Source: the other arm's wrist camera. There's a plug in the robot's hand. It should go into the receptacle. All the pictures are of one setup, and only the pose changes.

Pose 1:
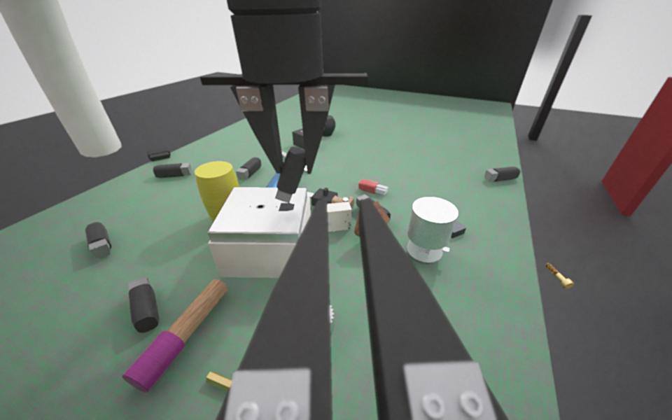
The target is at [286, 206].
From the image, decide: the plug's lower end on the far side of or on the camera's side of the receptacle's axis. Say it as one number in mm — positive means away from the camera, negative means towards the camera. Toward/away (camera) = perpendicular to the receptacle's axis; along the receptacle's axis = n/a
-2.1
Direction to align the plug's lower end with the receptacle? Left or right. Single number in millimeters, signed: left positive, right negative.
-2.1

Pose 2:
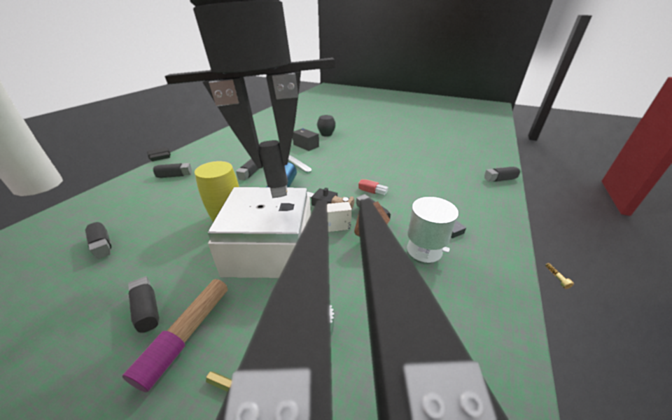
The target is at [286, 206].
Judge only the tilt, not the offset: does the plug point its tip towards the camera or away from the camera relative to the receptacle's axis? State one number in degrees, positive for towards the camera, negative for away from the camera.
3
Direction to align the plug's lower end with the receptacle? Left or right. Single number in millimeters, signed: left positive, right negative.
-4.9

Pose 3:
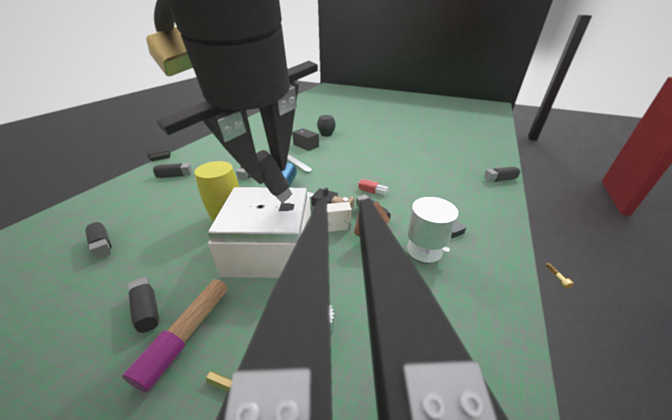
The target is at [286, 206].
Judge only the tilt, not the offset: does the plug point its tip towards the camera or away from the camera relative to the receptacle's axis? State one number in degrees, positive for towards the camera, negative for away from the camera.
-8
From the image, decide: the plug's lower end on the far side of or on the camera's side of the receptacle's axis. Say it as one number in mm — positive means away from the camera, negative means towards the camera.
3.9
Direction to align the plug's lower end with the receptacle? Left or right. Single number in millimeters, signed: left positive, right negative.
-0.7

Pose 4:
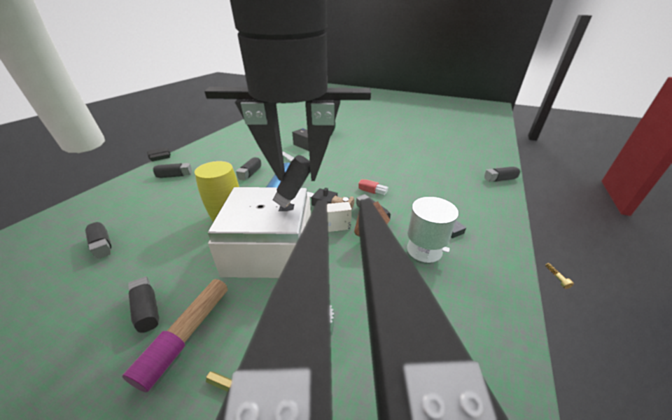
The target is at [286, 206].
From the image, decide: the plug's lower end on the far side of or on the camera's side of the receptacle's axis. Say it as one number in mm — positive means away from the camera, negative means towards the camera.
1.4
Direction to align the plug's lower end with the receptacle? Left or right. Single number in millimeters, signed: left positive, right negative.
-4.8

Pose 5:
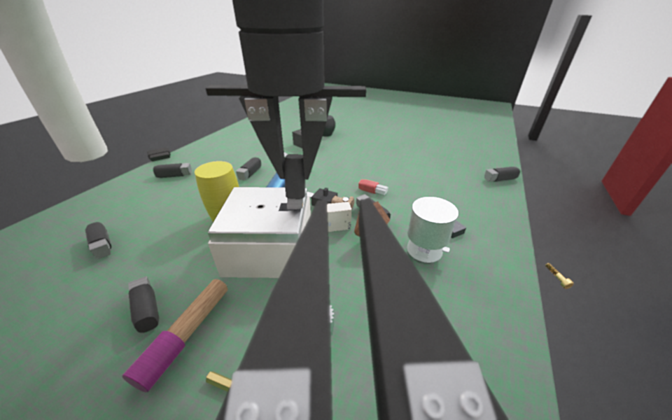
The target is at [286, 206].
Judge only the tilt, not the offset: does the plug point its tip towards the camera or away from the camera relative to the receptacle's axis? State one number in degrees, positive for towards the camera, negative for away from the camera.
9
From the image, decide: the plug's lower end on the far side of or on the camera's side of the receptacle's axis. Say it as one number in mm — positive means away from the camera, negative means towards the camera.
-2.2
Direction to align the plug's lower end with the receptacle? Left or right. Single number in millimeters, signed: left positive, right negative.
8.8

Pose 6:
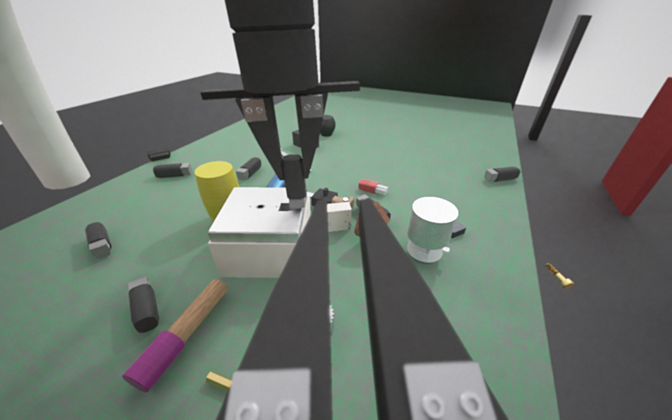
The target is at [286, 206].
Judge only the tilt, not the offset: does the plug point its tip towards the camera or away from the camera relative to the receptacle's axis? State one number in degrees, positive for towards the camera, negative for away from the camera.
4
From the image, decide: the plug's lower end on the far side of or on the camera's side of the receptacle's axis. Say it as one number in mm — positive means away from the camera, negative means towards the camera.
0.1
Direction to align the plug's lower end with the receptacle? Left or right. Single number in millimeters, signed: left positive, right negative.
11.6

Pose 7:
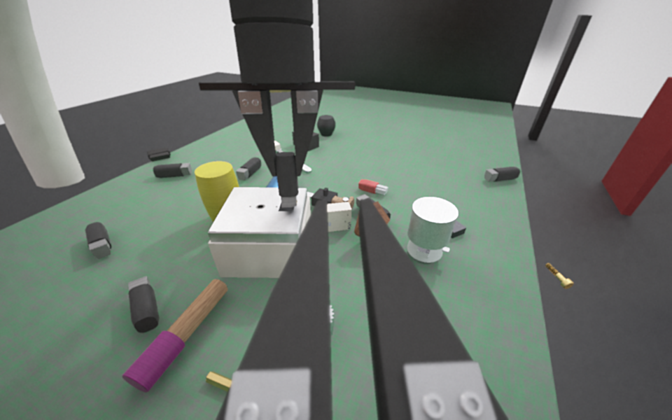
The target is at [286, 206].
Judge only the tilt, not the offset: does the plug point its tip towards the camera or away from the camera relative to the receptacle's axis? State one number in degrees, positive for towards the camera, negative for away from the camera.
9
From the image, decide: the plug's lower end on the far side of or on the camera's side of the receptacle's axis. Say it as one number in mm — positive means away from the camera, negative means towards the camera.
-0.8
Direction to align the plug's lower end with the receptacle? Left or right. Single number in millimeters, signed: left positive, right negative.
3.2

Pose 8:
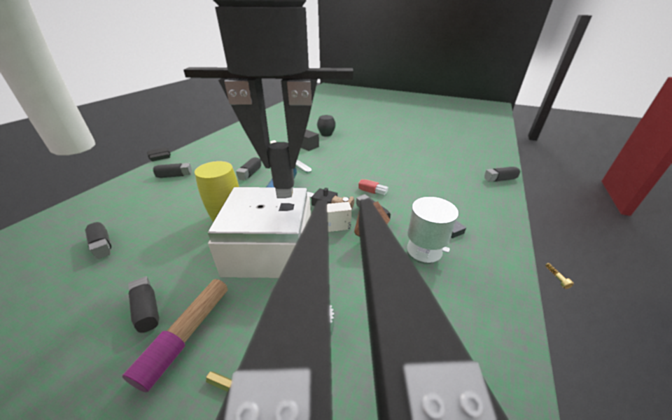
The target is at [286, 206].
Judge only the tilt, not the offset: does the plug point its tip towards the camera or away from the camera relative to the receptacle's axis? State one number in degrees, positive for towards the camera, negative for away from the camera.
0
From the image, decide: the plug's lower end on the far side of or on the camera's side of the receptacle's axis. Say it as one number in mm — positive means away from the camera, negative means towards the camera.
0.0
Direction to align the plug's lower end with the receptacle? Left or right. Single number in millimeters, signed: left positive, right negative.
0.0
